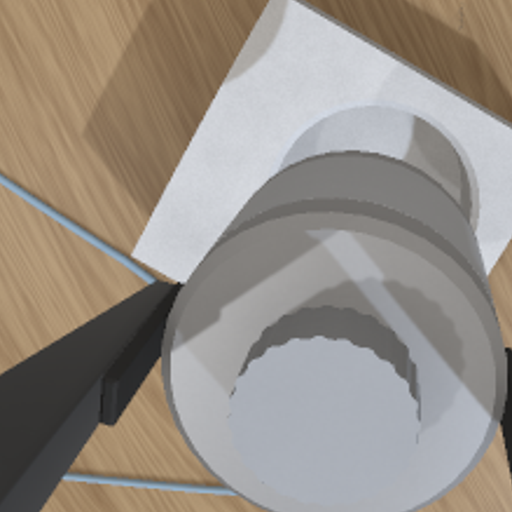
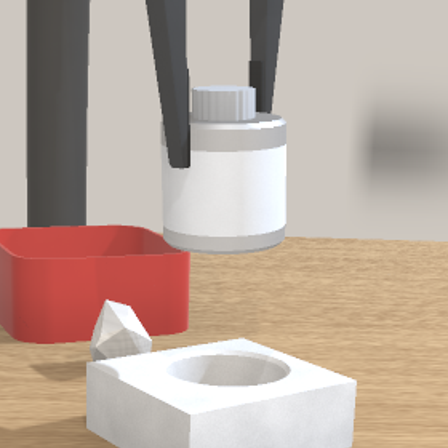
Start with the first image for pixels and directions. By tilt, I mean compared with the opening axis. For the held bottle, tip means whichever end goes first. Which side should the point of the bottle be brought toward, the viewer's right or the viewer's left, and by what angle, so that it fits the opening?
The viewer's left, 4°

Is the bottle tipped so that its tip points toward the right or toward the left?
Its tip points toward the right.

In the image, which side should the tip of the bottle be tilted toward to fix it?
Left

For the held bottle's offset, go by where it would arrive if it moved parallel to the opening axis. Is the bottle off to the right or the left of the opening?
It's off to the left.

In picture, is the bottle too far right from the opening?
No

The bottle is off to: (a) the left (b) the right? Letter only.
a
